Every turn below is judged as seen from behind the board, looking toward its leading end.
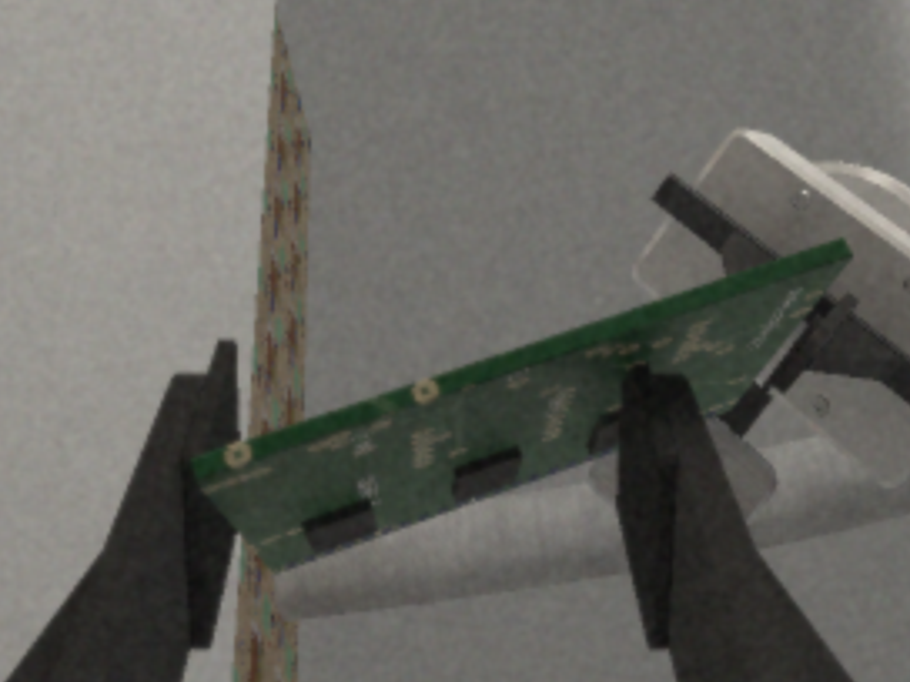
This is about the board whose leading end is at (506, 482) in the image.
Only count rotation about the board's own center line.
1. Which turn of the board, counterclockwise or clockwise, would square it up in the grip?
clockwise
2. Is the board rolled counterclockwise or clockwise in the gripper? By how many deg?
counterclockwise, 18 degrees
